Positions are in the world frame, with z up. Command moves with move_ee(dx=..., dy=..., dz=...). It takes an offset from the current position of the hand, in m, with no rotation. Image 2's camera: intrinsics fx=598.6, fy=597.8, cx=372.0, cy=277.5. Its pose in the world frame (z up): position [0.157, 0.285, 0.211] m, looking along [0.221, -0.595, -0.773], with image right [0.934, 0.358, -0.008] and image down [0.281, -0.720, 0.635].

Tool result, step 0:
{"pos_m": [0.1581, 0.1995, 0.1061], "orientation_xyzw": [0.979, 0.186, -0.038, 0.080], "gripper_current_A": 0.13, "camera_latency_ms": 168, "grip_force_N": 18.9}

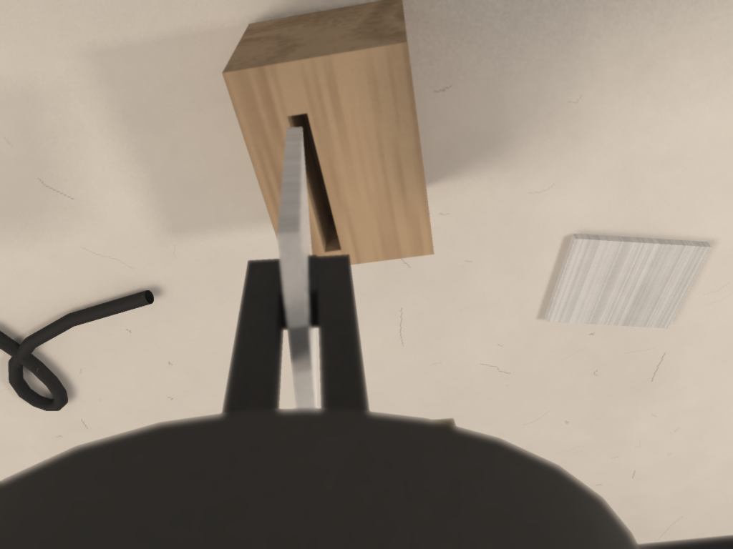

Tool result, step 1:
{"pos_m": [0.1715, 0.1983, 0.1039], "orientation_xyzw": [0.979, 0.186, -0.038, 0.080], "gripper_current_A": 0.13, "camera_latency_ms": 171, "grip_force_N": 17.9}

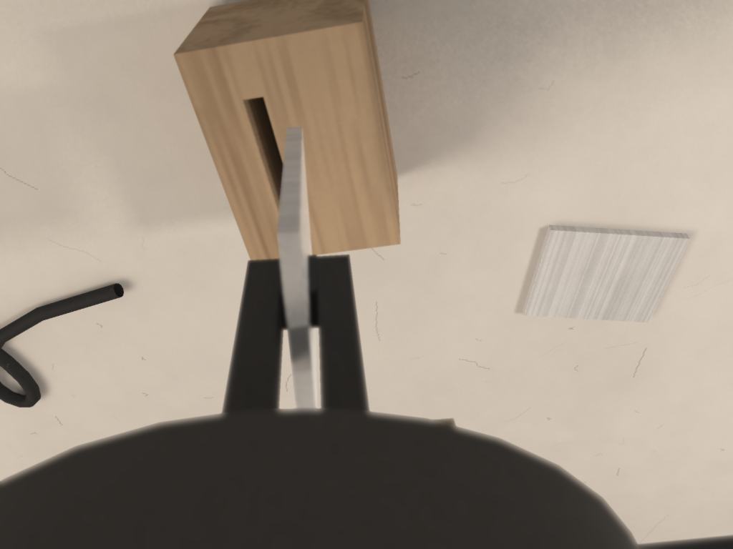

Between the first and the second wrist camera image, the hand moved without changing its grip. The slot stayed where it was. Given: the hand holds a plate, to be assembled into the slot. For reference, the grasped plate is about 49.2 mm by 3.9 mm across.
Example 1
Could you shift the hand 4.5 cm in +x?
move_ee(dx=0.0450, dy=0.0000, dz=0.0000)
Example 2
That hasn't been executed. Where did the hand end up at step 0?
[0.1581, 0.1995, 0.1061]
